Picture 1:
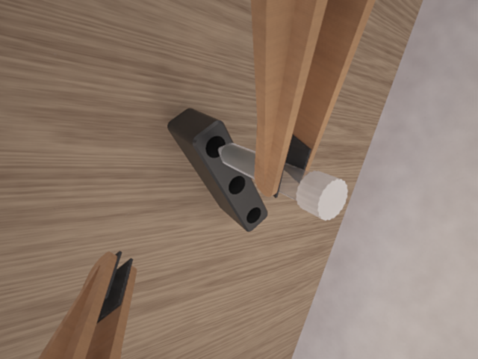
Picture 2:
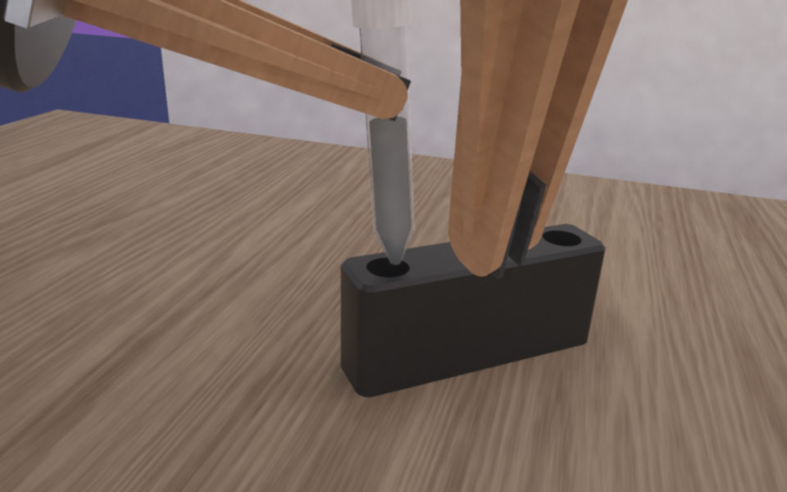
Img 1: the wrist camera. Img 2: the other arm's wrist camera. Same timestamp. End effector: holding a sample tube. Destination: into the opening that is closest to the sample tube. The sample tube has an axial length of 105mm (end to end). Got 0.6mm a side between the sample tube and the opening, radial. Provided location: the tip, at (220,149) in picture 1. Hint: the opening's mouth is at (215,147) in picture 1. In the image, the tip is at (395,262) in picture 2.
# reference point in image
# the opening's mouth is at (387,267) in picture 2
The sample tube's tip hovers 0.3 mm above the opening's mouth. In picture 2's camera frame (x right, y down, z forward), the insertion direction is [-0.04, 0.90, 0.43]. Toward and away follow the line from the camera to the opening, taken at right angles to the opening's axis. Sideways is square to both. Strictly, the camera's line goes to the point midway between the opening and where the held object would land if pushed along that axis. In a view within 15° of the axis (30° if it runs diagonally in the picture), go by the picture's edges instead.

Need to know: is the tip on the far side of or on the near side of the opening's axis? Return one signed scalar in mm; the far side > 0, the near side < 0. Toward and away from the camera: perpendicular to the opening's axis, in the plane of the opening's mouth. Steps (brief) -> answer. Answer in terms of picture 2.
Picture 2: tip at (395,262), opening at (387,267)
Picture 1: tip at (220,149), opening at (215,147)
Let g be the gap along the axis, d the offset away from picture 2's camera, and s the offset to the right in picture 2
s ≈ 3.0 mm
In picture 2 it looks 2.0 mm out along the axis: 0.89 g + 0.46 d = 2.0
In picture 1 it looks 0.0 mm across the axis (down is positive): -0.63 d + 0.78 s = 0.0
Solving: g = 0.3 mm, d = 3.7 mm
Final answer: 3.7

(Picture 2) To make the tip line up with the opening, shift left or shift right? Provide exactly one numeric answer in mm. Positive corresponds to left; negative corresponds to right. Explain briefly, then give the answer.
Tip at (395,262), opening at (387,267)
Gap along the axis ≈ 0.3 mm
Pushed straight in, it lands at (395,263)
Its miss has a component of 7.6 px right
Scale that way ≈ 2.51 px/mm
Offset = 7.6 / 2.51 = 3.0 mm
Final answer: 3.0

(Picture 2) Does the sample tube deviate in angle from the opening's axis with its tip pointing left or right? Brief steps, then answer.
Tip at (395,262)
50 mm back along its center line: (389,142)
If it were straight, that would be at (401,141)
The difference has a component of 11.9 px left
At about 2.72 px/mm, that's 11.9 / 2.72 = 4.4 mm
Its tail end leans asin(4.4 / 50) = 5° that way, so its tip points right
Final answer: Right
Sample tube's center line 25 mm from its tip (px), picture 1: (238,157)
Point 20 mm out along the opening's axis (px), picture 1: (230,155)
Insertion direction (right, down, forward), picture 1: [-0.56, -0.38, 0.74]
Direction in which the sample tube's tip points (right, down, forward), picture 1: [-0.54, -0.30, 0.78]
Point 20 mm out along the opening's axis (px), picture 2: (389,220)
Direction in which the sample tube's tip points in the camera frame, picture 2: [0.05, 0.90, 0.44]
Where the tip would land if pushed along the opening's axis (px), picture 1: (220,149)
